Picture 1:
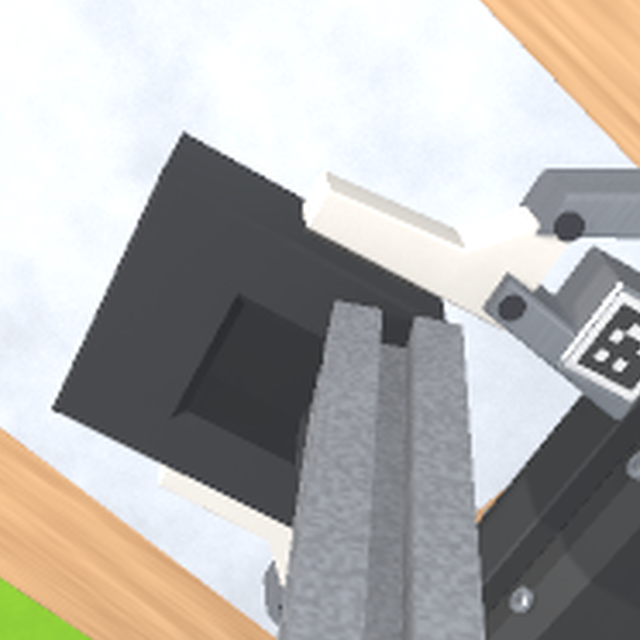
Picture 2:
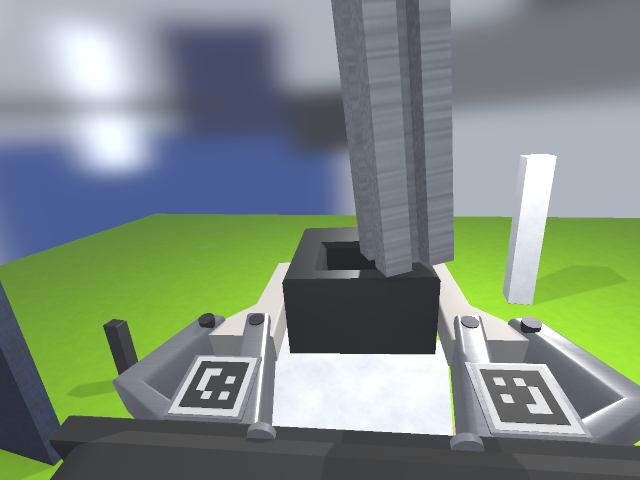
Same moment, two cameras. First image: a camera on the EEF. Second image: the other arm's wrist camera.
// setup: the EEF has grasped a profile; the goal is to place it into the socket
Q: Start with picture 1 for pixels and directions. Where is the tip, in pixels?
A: (383, 369)
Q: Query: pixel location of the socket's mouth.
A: (270, 393)
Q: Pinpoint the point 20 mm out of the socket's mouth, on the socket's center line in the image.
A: (262, 448)
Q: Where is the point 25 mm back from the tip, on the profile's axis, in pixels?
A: (379, 453)
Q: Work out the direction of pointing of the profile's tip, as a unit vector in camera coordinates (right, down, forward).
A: [0.14, -0.62, 0.77]
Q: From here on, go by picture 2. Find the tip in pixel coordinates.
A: (403, 256)
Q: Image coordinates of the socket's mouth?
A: (354, 253)
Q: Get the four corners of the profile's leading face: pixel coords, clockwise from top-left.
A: (360, 252), (417, 239), (454, 260), (386, 277)
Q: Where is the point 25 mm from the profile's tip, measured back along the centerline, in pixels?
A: (397, 172)
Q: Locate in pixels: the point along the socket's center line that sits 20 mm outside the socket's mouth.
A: (353, 197)
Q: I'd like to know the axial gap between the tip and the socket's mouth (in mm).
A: 4.4 mm
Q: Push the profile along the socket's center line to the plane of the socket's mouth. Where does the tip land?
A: (403, 269)
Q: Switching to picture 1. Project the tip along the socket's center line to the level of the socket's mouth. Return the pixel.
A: (383, 359)
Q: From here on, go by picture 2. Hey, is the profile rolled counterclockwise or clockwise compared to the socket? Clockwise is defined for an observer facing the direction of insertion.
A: counterclockwise
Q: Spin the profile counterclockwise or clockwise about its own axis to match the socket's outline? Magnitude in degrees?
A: clockwise, 18 deg
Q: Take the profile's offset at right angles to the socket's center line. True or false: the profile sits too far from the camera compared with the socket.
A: False
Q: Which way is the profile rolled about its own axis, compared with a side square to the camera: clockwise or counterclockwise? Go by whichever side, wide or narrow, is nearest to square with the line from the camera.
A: counterclockwise
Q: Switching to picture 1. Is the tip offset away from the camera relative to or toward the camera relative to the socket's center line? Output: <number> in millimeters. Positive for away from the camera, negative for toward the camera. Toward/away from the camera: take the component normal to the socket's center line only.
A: -6.7
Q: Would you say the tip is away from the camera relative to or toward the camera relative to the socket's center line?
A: toward
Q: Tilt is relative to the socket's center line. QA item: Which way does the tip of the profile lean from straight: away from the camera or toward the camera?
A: The tip leans 5° toward the camera.
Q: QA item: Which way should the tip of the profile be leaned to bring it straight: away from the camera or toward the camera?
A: The tip should be leaned 5° away from the camera.
